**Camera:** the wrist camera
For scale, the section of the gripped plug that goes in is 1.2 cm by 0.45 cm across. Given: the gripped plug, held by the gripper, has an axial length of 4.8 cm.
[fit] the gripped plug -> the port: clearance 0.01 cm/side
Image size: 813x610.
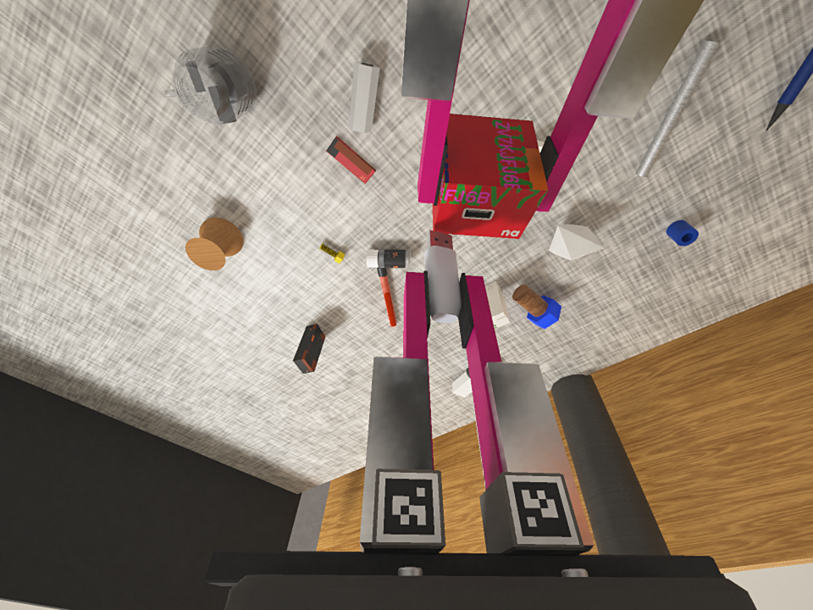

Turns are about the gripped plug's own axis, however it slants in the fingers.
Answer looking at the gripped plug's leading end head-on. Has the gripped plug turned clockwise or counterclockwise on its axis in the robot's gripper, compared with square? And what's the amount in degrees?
Counterclockwise, 13°
